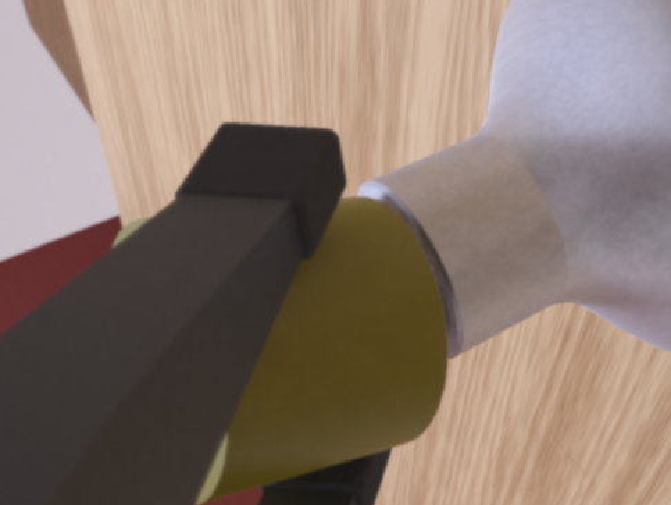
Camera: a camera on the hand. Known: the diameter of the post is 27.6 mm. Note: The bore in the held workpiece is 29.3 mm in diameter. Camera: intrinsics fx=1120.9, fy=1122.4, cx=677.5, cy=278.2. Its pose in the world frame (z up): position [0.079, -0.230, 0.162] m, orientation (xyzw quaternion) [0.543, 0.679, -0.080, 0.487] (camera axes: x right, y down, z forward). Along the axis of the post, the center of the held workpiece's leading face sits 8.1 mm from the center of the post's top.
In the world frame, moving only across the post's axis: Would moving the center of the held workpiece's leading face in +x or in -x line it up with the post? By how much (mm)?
1 mm -x
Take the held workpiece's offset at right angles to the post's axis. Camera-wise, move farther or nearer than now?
Farther
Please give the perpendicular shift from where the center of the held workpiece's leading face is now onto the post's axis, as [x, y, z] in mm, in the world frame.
[-0.9, -5.9, 0.0]
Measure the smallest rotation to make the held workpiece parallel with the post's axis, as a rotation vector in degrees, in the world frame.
[3, 19, 0]
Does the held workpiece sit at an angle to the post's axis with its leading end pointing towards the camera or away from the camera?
Away
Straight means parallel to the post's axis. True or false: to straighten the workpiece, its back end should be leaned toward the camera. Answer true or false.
false
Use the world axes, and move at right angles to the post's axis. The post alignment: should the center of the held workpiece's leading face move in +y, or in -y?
-y
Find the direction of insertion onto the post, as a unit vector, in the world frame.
[0.00, 0.00, -1.00]
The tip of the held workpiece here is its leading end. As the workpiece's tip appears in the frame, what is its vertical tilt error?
Tip tilted down
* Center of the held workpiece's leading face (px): [375, 321]
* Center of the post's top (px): [404, 273]
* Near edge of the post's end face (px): [434, 257]
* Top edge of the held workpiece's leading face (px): [343, 201]
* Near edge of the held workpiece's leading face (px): [442, 298]
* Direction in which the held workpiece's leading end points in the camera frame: [0.69, -0.15, 0.71]
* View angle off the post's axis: 71°
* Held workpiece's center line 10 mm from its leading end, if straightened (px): [307, 355]
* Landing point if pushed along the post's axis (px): [427, 295]
